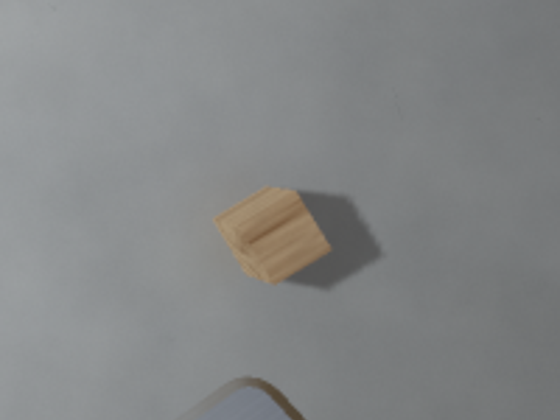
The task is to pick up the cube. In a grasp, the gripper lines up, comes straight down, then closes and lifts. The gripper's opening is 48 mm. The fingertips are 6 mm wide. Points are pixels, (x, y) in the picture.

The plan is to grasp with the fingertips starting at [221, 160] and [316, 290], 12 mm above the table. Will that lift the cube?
Yes
